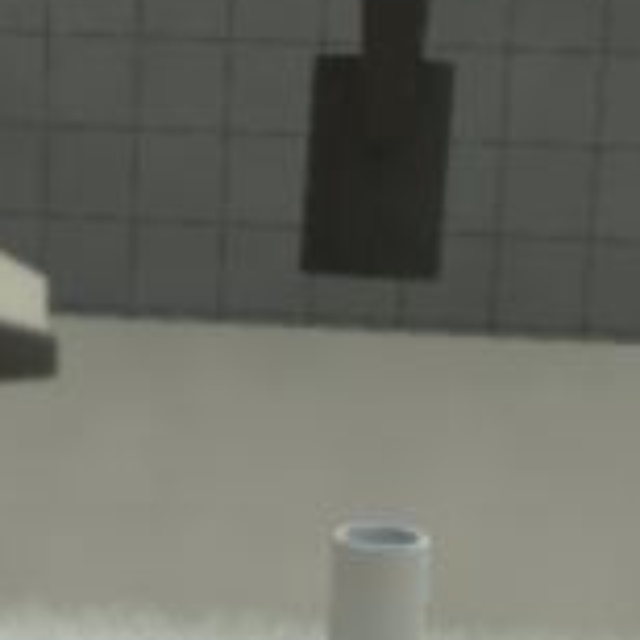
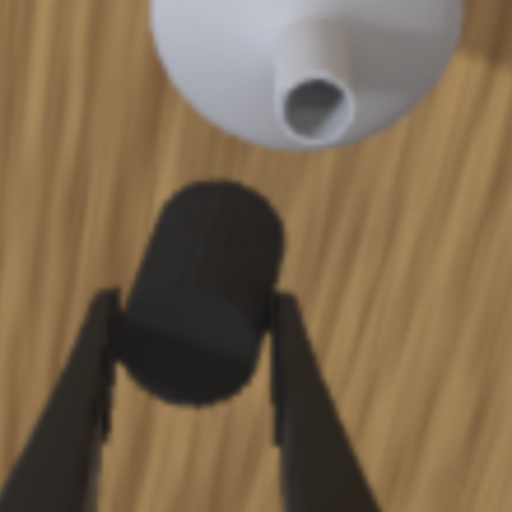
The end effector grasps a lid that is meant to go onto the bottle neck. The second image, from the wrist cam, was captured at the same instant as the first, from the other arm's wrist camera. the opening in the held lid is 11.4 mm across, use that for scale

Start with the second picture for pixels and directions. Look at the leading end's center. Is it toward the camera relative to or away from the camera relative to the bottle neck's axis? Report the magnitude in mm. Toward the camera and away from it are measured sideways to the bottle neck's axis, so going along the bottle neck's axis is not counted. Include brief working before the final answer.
The second picture: leading end at (220, 237), bottle neck at (316, 109)
The first picture: leading end at (368, 276), bottle neck at (380, 536)
Let g be the gap along the axis, d the offset away from the second picture's camera, and s the offset to the right in the second picture
s ≈ -12.7 mm
In the second picture it looks 14.1 mm out along the axis: 0.45 g + 0.89 d + 0.05 s = 14.1
In the first picture it looks 29.8 mm out along the axis: 0.96 g - 0.27 s = 29.8
Solving: g = 27.5 mm, d = 2.7 mm
Answer: away, 2.7 mm
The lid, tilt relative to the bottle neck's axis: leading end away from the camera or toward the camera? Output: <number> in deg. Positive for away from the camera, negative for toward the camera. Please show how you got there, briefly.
Leading end at (220, 237)
20 mm back along its center line: (193, 326)
If it were straight, that would be at (219, 329)
The difference has a component of 3.5 px toward the camera
At about 7.49 px/mm, that's 3.5 / 7.49 = 0.5 mm
Its tail end leans asin(0.5 / 20) = 1° that way, so its leading end points away from the camera
Answer: 1
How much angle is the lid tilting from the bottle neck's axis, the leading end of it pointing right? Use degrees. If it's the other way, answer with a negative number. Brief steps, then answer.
Leading end at (220, 237)
20 mm back along its center line: (193, 326)
If it were straight, that would be at (219, 329)
The difference has a component of 26.2 px left
At about 9.0 px/mm, that's 26.2 / 9.0 = 2.9 mm
Its tail end leans asin(2.9 / 20) = 8° that way, so its leading end points right
Answer: 8
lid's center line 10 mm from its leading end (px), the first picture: (375, 188)
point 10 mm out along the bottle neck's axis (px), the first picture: (385, 450)
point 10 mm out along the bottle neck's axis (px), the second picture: (319, 144)
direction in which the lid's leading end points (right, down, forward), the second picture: [0.15, -0.54, 0.83]
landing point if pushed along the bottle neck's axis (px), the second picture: (221, 132)
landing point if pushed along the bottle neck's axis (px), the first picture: (356, 506)
